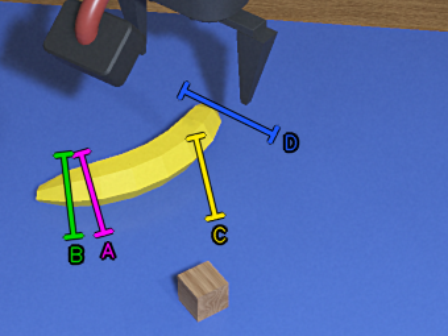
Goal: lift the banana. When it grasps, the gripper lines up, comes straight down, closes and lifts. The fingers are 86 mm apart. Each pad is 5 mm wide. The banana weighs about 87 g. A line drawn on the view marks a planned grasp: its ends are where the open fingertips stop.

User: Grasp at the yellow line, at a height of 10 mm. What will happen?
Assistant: A finger hits the banana on the way in.
